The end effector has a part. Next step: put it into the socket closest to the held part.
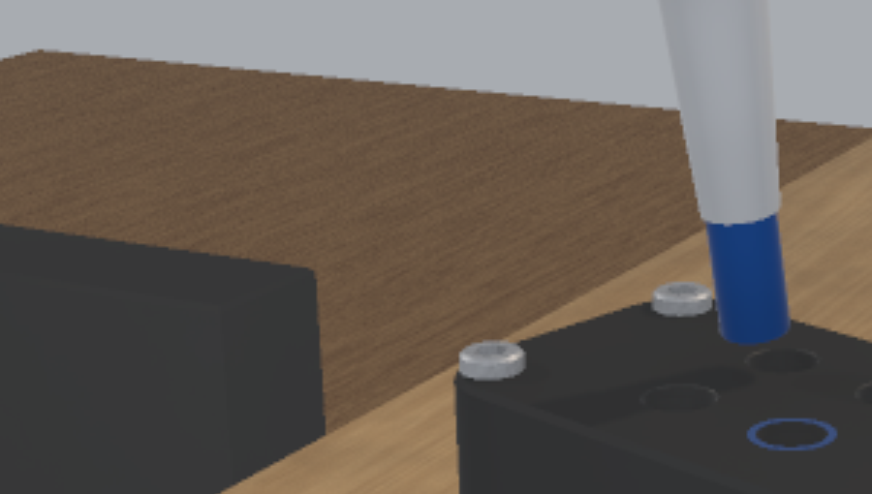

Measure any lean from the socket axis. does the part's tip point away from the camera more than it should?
yes
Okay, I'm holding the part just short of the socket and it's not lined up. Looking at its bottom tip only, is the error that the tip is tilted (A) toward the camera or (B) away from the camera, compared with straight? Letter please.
B
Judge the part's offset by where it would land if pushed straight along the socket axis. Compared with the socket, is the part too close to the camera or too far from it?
Too close
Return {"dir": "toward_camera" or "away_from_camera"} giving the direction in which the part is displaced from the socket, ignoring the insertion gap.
{"dir": "toward_camera"}
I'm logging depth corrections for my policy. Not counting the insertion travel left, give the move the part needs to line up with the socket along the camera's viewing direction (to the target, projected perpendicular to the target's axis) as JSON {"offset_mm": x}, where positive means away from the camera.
{"offset_mm": 3}
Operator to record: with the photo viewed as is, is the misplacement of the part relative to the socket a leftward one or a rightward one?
Leftward
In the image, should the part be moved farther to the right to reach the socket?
Yes
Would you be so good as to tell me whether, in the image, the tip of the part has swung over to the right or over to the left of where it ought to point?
It has swung 6° over to the right.
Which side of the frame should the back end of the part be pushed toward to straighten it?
Right
